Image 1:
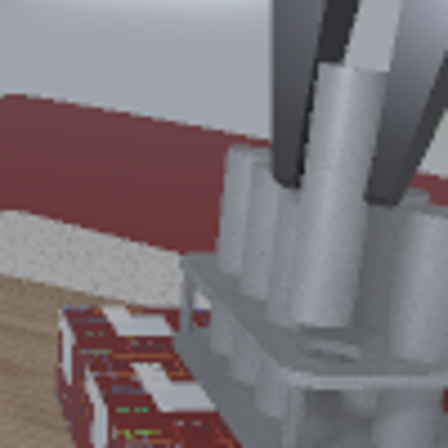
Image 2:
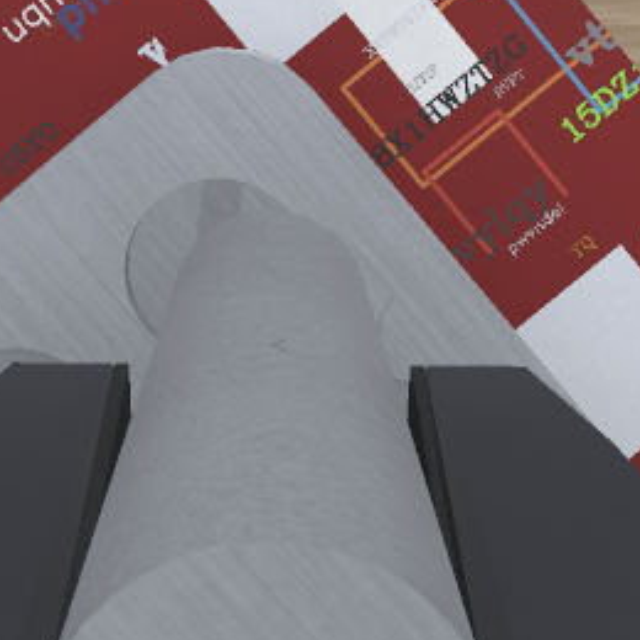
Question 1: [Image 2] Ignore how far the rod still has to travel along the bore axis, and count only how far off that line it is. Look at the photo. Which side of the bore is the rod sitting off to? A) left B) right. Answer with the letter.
B

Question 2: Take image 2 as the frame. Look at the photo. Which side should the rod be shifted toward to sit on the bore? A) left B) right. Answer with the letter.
A

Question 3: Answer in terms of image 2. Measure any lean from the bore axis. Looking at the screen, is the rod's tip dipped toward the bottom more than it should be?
No

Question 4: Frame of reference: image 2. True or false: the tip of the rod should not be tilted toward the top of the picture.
True

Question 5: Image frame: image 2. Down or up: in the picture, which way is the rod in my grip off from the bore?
down
